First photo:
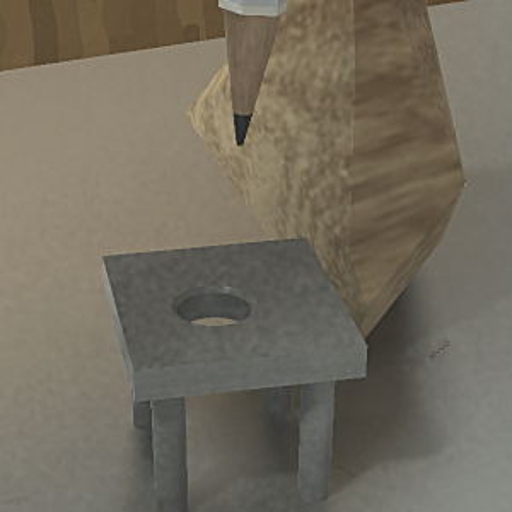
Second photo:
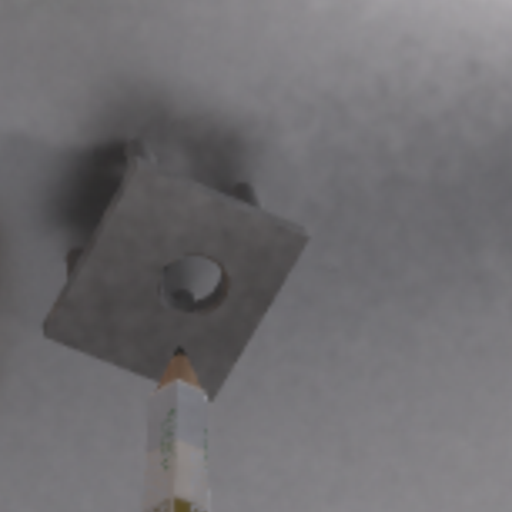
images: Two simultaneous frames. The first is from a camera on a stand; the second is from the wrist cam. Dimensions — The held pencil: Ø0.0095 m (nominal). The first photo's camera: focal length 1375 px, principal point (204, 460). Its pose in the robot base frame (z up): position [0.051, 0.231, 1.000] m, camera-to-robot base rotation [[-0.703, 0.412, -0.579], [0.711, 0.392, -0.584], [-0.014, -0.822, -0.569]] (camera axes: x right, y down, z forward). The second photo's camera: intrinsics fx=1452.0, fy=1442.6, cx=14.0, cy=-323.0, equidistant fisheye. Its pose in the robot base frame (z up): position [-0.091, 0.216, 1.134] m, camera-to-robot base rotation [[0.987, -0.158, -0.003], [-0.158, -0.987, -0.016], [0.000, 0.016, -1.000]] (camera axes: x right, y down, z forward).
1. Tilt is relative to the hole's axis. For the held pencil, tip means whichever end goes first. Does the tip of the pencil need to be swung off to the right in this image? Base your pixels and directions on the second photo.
No.
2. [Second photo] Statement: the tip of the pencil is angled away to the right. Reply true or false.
true
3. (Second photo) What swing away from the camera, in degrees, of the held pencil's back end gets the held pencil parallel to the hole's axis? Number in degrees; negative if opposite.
2
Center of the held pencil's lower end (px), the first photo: (239, 145)
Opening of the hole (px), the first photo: (214, 305)
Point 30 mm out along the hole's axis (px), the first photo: (211, 110)
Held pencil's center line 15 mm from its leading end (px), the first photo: (250, 37)
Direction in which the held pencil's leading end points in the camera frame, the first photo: [-0.08, 0.86, 0.51]
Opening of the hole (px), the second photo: (192, 286)
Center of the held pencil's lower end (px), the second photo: (179, 348)
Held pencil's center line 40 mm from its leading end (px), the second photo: (176, 481)
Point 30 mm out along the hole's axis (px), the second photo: (215, 365)
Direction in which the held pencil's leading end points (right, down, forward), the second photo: [0.11, -0.01, 0.99]
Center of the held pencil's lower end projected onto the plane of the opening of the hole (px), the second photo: (165, 287)
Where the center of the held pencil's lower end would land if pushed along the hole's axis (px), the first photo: (239, 295)
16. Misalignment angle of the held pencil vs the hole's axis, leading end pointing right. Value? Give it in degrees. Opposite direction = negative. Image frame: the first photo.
-5
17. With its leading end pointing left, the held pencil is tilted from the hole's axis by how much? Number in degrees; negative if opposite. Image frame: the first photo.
5
